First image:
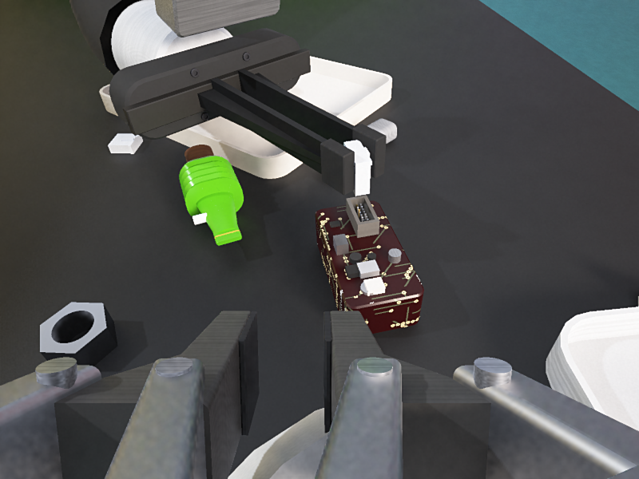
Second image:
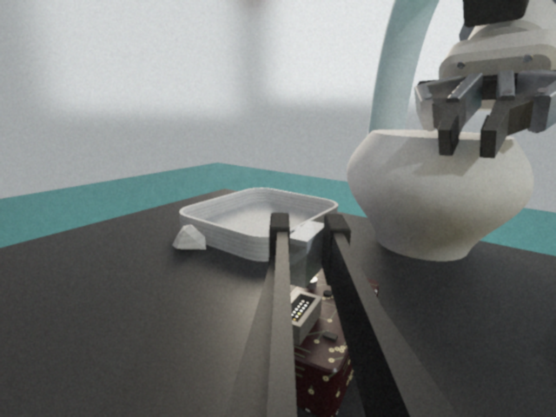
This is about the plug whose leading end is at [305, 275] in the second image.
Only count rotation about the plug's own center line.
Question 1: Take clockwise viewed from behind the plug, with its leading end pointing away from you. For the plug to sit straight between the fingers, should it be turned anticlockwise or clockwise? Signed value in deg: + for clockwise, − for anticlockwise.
-26.9
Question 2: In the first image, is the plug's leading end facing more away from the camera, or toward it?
away
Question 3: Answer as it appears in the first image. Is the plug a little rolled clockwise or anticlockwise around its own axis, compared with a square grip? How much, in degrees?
clockwise, 26.9°
